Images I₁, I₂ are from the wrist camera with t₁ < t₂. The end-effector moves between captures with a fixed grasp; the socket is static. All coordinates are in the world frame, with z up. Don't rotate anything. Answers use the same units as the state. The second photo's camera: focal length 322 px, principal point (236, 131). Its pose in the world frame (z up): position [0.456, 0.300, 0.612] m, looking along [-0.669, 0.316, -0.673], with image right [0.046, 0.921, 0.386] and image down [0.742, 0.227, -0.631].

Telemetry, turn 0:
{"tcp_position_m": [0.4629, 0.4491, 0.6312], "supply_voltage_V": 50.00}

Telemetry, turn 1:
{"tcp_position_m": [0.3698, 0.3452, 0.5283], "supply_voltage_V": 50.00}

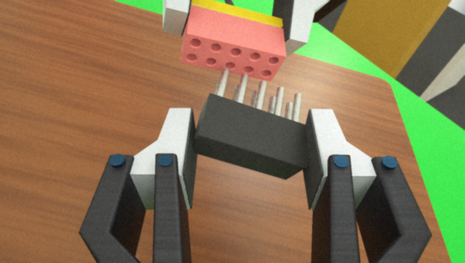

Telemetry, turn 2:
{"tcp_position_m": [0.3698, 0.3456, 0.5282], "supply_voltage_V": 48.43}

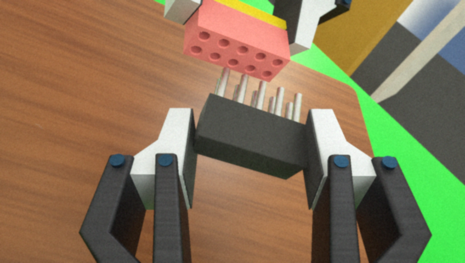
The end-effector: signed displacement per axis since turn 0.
[-0.0931, -0.1035, -0.1030]
